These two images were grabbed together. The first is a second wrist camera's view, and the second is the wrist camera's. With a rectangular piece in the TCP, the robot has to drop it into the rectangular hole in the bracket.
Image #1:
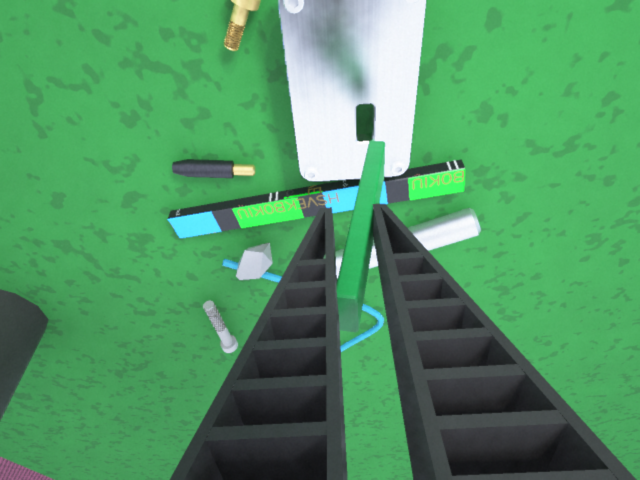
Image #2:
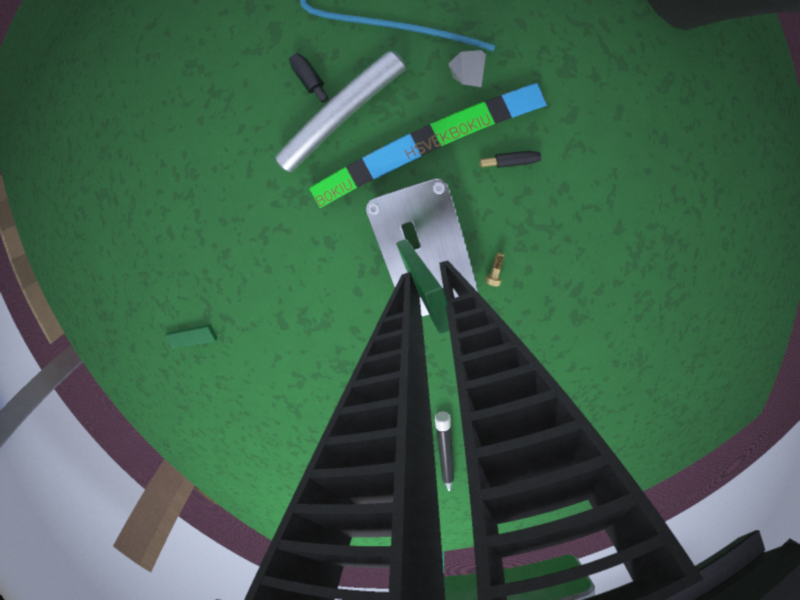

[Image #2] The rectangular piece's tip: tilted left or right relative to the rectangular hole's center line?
Left
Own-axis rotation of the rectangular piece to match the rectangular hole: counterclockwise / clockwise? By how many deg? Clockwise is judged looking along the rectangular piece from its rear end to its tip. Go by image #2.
Clockwise, 1.1°
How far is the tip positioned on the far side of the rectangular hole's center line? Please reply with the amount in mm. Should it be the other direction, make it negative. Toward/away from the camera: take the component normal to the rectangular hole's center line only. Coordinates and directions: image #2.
2
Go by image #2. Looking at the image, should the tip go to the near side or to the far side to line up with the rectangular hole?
Near side
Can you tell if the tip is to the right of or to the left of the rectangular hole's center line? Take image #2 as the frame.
Left
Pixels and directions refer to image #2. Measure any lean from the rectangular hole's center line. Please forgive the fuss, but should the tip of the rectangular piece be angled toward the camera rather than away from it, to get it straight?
Yes
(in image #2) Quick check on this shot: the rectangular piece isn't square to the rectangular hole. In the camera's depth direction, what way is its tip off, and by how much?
Away from the camera, 5.4°
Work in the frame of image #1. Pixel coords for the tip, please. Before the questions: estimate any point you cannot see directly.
(376, 158)
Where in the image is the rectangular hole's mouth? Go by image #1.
(365, 124)
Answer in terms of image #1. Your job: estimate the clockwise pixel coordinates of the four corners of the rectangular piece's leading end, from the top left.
(370, 141), (383, 141), (383, 175), (370, 174)
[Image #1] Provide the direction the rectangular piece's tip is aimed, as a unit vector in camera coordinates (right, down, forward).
[0.20, -0.71, 0.68]
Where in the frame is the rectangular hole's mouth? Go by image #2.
(410, 236)
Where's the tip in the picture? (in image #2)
(406, 254)
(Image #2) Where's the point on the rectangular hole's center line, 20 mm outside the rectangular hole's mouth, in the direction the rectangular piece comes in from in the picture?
(409, 246)
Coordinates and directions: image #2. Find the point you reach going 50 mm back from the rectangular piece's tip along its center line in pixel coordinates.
(426, 288)
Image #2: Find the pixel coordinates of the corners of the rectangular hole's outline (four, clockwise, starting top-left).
(400, 225), (412, 221), (421, 248), (409, 251)
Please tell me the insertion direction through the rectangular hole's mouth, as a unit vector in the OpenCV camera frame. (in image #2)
[0.06, -0.43, 0.90]
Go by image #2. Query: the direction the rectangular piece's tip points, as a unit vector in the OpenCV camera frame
[-0.15, -0.37, 0.92]
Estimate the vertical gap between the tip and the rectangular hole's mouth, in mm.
27 mm
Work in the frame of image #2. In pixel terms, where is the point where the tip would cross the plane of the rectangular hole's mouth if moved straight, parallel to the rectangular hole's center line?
(408, 239)
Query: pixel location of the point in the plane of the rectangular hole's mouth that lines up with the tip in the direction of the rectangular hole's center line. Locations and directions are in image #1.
(369, 120)
